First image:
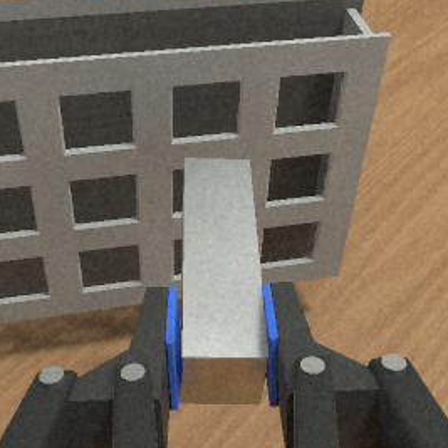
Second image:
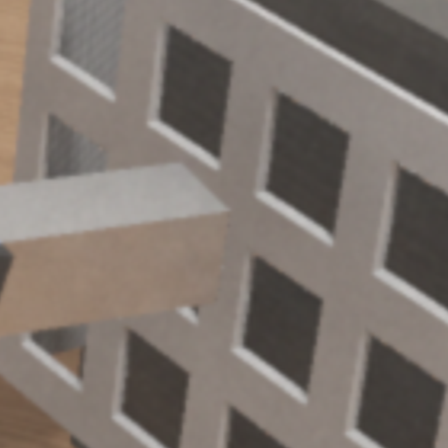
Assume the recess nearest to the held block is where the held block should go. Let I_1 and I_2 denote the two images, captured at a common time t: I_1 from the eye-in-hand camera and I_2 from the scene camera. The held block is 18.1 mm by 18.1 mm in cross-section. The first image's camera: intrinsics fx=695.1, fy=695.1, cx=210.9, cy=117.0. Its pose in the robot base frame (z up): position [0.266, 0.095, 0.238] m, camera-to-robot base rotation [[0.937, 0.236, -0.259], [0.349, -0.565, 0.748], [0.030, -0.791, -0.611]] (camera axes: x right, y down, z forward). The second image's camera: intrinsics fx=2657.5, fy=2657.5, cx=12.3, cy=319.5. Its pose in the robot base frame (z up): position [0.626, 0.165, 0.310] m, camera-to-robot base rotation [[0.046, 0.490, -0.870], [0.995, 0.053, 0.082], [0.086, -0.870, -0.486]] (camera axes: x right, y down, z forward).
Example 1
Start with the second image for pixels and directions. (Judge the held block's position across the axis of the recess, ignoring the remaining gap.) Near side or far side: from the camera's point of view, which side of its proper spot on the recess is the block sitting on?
Far side
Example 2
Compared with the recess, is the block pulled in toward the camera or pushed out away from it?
Pushed out
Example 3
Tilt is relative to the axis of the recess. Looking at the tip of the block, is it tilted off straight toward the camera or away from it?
Toward
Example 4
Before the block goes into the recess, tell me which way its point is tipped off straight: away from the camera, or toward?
Toward
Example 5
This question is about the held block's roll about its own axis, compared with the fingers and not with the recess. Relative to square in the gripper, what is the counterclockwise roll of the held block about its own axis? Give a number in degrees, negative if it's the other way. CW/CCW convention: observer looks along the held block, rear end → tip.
-5
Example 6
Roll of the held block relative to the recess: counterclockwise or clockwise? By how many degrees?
1 deg clockwise
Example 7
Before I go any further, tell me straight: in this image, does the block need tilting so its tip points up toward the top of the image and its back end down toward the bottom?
Yes
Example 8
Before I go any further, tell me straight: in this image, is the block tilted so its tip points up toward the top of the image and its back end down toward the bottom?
No
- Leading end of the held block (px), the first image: x=215, y=181
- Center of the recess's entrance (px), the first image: x=206, y=112
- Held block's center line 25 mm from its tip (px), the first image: x=217, y=248
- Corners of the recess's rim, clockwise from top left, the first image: x=172, y=88, x=241, y=82, x=237, y=135, x=173, y=142
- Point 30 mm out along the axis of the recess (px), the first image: x=227, y=180
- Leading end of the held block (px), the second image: x=199, y=232
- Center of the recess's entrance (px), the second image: x=301, y=165
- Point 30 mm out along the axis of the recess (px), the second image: x=165, y=197
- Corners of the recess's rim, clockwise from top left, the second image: x=272, y=89, x=347, y=135, x=330, y=241, x=257, y=193
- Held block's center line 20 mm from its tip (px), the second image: x=96, y=246
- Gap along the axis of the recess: 20.3 mm
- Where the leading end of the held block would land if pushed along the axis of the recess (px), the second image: x=289, y=209
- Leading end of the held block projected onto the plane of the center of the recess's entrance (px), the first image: x=202, y=137
